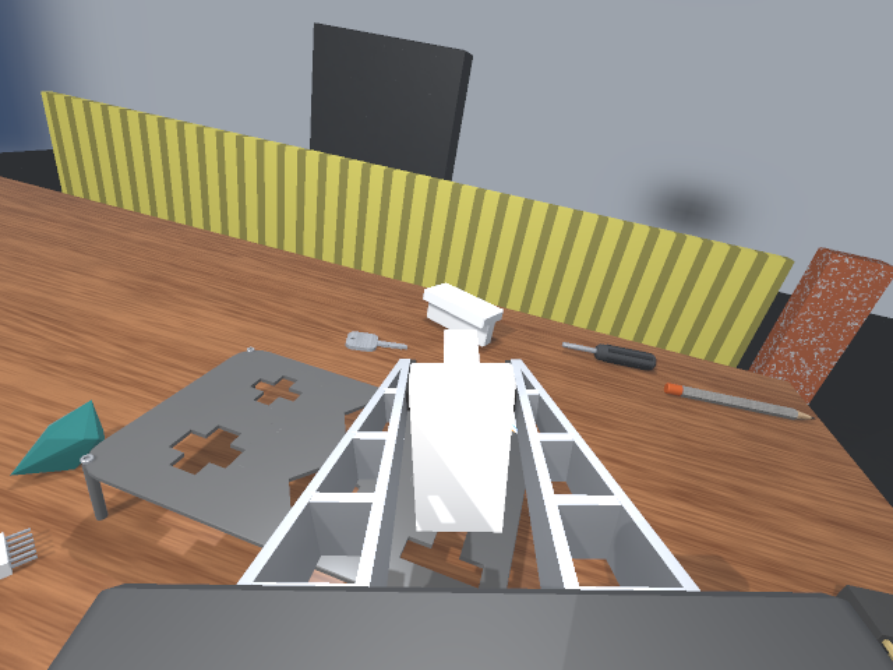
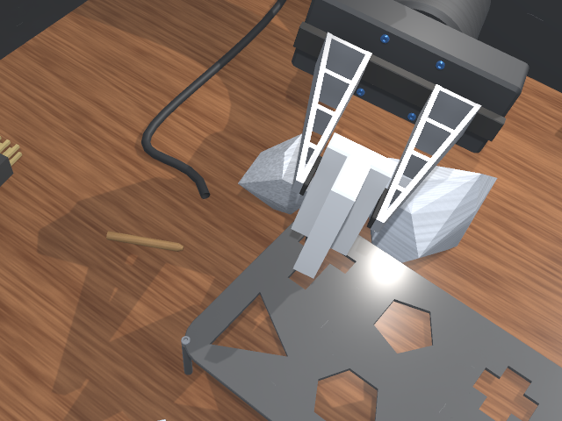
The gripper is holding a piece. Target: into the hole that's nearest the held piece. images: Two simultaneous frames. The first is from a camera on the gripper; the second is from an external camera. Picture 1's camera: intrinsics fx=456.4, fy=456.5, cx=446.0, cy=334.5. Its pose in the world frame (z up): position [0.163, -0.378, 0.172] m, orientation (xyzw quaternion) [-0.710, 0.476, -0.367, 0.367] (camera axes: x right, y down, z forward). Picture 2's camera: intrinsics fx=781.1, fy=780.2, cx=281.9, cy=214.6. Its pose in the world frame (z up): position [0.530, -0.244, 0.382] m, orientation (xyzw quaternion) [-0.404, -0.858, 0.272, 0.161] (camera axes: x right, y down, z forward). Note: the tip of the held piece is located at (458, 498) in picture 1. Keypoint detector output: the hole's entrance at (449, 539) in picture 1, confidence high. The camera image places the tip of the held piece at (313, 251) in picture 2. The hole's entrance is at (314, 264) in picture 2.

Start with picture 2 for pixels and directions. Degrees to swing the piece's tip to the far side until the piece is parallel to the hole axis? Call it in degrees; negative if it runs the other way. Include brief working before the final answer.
Tip at (313, 251)
50 mm back along its center line: (339, 201)
If it were straight, that would be at (322, 197)
The difference has a component of 0.3 px to the near side
At about 1.51 px/mm, that's 0.3 / 1.51 = 0.2 mm
Its upper end leans asin(0.2 / 50) = 0° that way
Answer: 0
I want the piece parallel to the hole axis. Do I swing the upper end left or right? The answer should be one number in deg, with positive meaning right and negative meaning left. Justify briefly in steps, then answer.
Tip at (313, 251)
50 mm back along its center line: (339, 201)
If it were straight, that would be at (322, 197)
The difference has a component of 17.2 px right
At about 1.94 px/mm, that's 17.2 / 1.94 = 8.9 mm
Its upper end leans asin(8.9 / 50) = 10° that way, so its tip points left
Answer: -10
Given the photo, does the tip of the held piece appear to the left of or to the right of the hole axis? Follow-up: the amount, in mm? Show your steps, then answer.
Tip at (313, 251), hole at (314, 264)
Gap along the axis ≈ 20.1 mm
Pushed straight in, it lands at (310, 270)
Its miss has a component of 2.9 px left
Scale that way ≈ 1.7 px/mm
Offset = 2.9 / 1.7 = 1.7 mm
Answer: left, 1.7 mm
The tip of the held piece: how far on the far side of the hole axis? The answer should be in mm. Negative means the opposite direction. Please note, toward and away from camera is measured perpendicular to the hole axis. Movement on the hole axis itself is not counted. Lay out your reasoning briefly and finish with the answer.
Picture 2: tip at (313, 251), hole at (314, 264)
Picture 1: tip at (458, 498), hole at (449, 539)
Let g be the gap along the axis, d the offset away from picture 2's camera, and s the offset to the right in picture 2
s ≈ -1.7 mm
In picture 2 it looks 6.9 mm out along the axis: 0.55 g + 0.83 d = 6.9
In picture 1 it looks 16.8 mm out along the axis: 0.63 g - 0.7 d - 0.34 s = 16.8
Solving: g = 20.2 mm, d = -5.0 mm
Answer: -5.0
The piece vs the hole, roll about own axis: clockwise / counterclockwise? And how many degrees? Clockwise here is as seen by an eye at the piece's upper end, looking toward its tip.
counterclockwise, 16°
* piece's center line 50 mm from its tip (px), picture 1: (460, 410)
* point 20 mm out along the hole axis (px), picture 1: (457, 508)
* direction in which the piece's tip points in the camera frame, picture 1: [0.00, 0.87, 0.50]
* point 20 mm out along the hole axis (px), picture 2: (318, 245)
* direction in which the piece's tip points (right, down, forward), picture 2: [-0.23, 0.56, 0.80]
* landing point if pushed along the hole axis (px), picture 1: (450, 529)
